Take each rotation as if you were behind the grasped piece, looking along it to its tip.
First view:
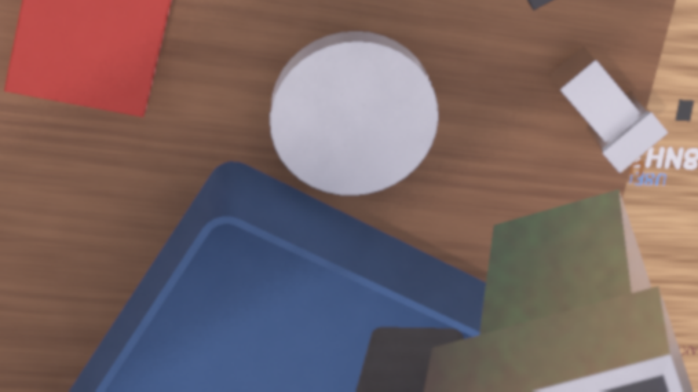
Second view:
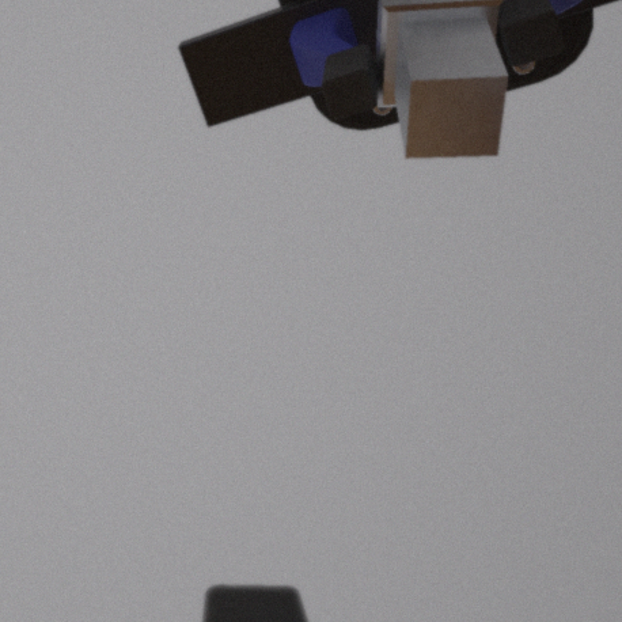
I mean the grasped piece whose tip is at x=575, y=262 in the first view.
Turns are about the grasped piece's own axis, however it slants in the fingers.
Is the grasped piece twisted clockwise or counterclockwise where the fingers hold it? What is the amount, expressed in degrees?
counterclockwise, 18 degrees
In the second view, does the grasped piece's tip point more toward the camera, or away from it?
toward
